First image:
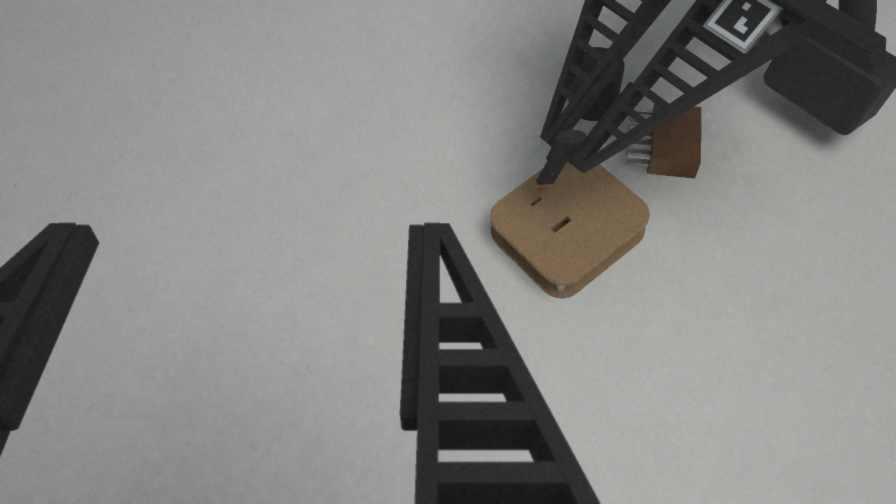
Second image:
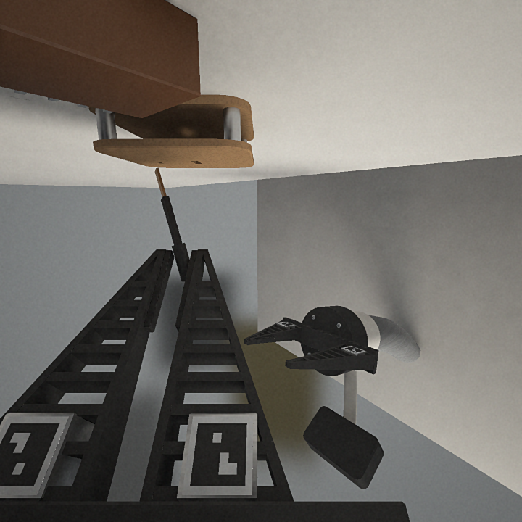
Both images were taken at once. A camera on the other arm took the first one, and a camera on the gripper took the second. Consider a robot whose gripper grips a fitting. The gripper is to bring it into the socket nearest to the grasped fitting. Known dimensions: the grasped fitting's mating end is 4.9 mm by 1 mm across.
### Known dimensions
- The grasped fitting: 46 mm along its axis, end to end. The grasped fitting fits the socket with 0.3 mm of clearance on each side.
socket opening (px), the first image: [536, 201]
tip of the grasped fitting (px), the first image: [537, 194]
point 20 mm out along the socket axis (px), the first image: [537, 173]
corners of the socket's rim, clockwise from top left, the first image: [529, 204], [539, 196], [542, 199], [532, 206]
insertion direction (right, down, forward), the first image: [0.08, 0.50, 0.86]
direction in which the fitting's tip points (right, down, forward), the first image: [-0.15, 0.37, 0.92]
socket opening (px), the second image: [159, 162]
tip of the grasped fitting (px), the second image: [156, 169]
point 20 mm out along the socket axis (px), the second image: [163, 213]
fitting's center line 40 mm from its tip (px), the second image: [184, 266]
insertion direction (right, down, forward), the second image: [0.00, -0.98, -0.22]
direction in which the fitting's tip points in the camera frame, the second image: [-0.24, -0.96, -0.12]
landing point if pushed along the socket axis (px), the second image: [156, 162]
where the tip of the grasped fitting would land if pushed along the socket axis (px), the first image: [537, 198]
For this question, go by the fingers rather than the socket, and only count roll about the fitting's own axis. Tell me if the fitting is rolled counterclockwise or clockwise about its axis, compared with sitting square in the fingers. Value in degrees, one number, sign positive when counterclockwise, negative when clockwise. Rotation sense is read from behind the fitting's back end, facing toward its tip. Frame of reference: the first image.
-27
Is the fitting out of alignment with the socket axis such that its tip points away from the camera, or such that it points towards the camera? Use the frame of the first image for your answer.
away
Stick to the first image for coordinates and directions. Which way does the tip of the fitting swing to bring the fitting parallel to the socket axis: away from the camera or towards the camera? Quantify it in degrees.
towards, 6°
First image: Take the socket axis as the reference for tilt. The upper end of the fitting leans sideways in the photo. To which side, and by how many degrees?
Right, 14°
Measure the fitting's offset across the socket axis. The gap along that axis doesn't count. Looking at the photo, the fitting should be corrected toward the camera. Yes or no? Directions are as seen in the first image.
Yes
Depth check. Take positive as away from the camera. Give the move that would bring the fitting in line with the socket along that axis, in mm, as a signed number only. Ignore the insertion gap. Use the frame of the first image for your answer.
-1.6
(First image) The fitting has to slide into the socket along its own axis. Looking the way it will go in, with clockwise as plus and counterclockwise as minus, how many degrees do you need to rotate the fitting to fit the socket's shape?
-28°
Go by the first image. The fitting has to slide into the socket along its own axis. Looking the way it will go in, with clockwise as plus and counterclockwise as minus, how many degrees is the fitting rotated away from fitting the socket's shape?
+28°
